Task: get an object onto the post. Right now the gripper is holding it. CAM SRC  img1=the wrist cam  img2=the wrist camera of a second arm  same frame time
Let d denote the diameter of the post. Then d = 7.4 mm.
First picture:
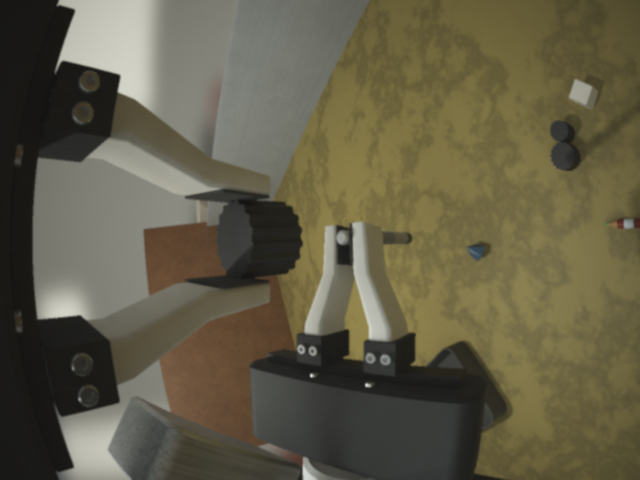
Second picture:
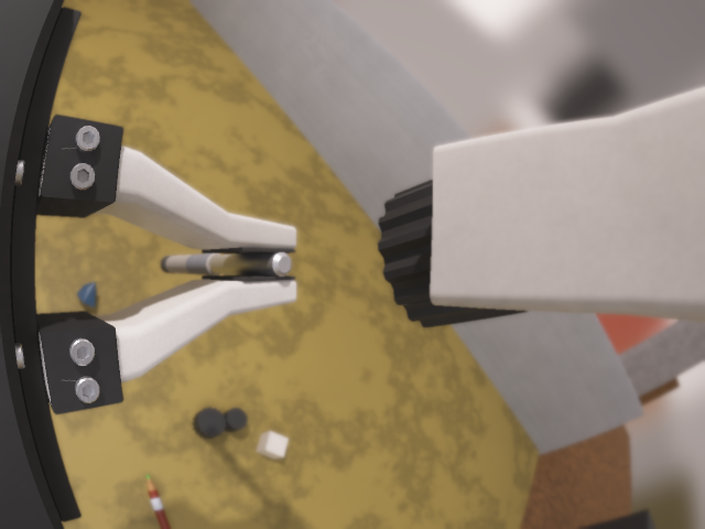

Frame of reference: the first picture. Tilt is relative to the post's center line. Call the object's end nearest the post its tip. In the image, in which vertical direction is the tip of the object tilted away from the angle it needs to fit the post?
Up
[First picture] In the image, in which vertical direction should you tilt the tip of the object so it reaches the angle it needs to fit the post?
Down
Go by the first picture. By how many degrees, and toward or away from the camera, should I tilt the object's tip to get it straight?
12.3 degrees, away from the camera.
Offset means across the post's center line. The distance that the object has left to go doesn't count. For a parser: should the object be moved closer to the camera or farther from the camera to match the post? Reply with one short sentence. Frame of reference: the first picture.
It should be moved closer to the camera.
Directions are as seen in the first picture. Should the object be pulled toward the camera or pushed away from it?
pulled
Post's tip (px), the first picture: [341, 237]
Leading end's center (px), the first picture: [279, 238]
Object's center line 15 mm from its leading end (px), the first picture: [247, 239]
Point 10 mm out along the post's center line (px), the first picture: [330, 237]
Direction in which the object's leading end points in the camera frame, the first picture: [0.73, -0.03, 0.68]
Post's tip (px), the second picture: [284, 264]
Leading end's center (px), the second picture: [420, 258]
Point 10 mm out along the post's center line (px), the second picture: [306, 264]
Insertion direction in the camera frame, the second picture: [-0.76, 0.00, 0.65]
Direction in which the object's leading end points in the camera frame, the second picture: [-0.74, 0.21, 0.64]
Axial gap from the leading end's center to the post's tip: 46.6 mm
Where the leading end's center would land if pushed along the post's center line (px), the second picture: [283, 260]
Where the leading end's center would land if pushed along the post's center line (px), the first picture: [339, 238]
